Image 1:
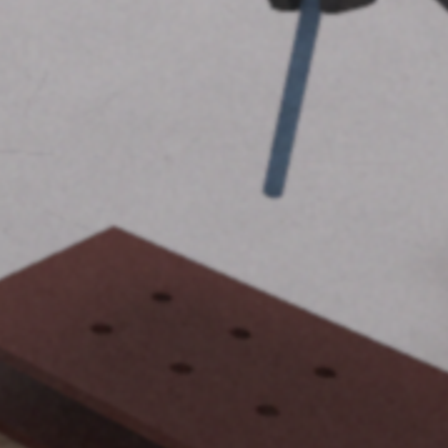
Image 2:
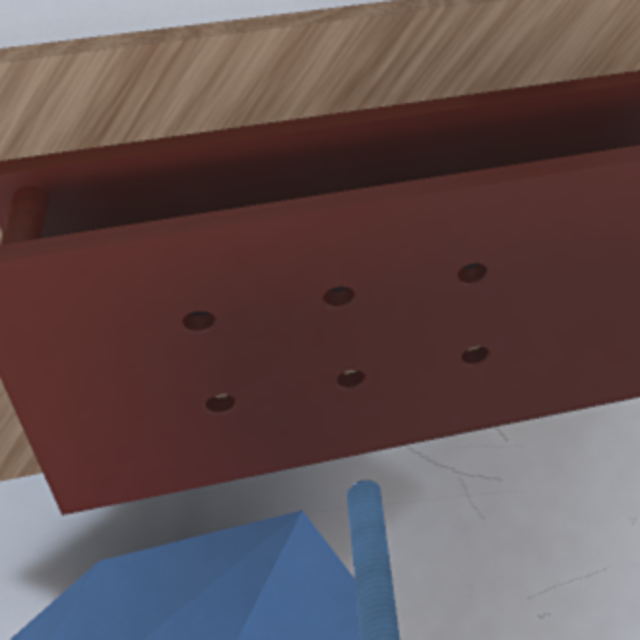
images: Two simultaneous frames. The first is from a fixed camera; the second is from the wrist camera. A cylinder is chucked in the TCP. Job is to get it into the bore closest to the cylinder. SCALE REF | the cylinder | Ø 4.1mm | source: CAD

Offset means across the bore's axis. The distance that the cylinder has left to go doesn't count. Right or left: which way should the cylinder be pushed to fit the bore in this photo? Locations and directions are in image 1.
It should be pushed to the left.
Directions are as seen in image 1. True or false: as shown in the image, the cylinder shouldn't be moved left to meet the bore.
False
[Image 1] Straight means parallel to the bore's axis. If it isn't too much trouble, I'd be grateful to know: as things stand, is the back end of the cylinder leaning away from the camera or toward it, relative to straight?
Away
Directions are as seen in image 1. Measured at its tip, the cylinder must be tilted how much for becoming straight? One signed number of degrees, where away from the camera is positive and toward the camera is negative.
+2°
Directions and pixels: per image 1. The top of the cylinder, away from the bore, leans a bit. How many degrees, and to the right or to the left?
3° to the right
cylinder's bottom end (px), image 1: (271,195)
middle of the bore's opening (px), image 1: (240,332)
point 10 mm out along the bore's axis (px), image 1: (247,289)
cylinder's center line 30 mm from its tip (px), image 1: (303,49)
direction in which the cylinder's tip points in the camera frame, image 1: [-0.12, 0.90, 0.43]
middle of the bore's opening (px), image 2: (339,298)
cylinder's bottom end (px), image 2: (363,487)
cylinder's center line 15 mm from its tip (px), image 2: (377,614)
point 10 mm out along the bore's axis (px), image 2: (343,356)
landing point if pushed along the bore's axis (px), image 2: (345,287)
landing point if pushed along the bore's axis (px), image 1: (251,331)
